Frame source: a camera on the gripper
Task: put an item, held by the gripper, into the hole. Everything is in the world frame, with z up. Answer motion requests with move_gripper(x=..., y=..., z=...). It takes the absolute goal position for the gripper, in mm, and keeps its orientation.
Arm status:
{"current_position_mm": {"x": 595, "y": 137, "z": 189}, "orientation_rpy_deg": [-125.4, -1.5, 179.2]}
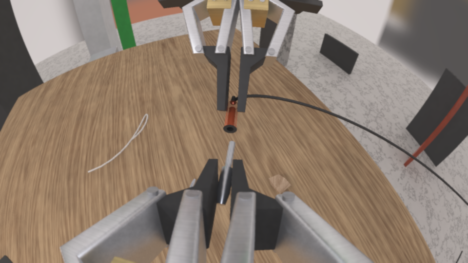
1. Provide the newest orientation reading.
[-125.4, -1.5, 179.2]
